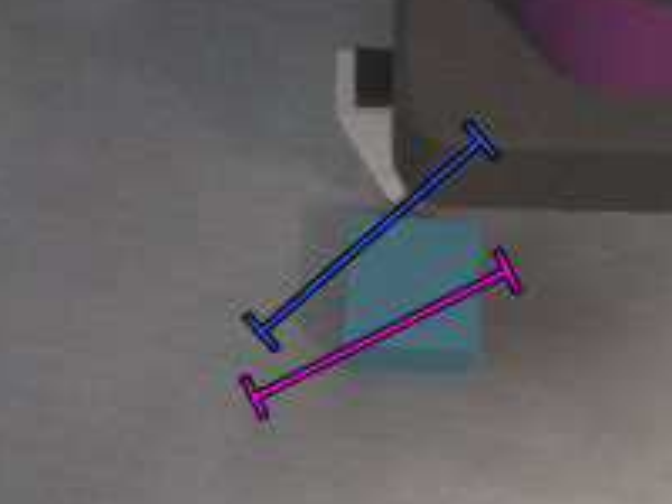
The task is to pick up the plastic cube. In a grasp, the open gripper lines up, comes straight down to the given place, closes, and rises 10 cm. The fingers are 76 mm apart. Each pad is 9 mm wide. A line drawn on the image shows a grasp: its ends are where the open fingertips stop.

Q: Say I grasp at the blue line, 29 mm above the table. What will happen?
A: A finger catches its edge, and pushes it aside.
